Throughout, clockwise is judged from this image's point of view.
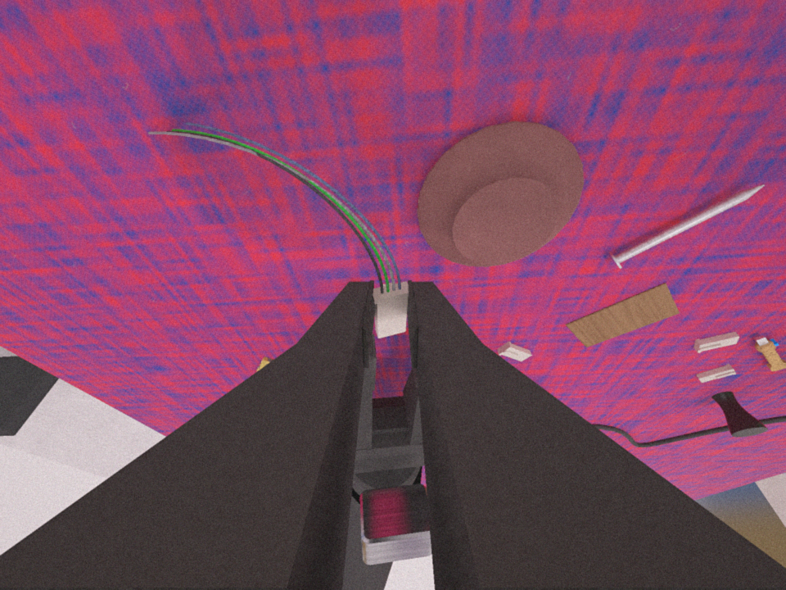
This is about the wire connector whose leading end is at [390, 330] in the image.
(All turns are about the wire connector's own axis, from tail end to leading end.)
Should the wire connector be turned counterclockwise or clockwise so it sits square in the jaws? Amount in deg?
Clockwise, 17°
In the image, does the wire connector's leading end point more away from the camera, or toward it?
Away
